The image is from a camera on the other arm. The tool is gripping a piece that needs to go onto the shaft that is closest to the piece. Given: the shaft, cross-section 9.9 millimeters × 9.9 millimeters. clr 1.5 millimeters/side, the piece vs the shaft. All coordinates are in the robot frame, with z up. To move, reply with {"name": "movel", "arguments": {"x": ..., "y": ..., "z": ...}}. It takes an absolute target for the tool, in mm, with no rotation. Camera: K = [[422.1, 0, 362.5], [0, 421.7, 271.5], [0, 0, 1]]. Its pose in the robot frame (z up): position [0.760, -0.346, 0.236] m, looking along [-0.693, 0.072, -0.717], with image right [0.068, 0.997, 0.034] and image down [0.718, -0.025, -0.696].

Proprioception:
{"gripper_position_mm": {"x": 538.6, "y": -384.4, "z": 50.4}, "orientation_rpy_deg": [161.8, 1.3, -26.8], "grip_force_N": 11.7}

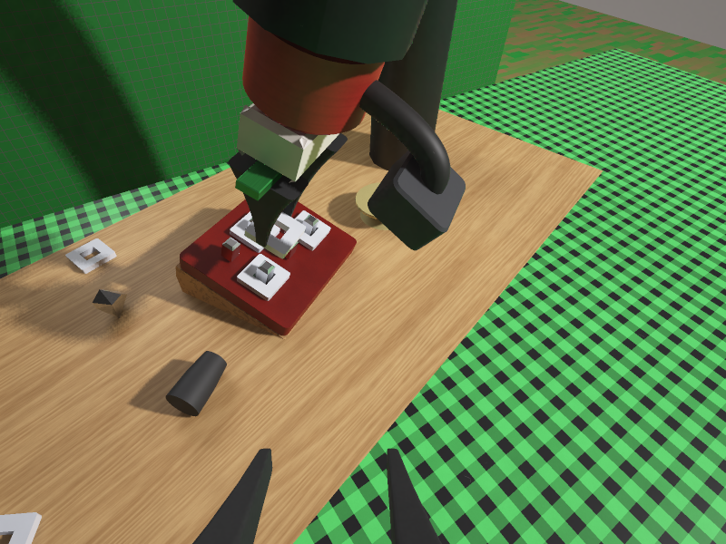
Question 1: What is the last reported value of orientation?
[161.8, 1.3, -26.8]
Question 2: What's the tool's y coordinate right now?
-384.4
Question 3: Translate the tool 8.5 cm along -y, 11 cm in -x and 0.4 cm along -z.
{"name": "movel", "arguments": {"x": 428.6, "y": -469.4, "z": 46.4}}
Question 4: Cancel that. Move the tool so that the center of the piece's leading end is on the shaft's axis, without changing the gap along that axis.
{"name": "movel", "arguments": {"x": 534.3, "y": -384.3, "z": 51.1}}
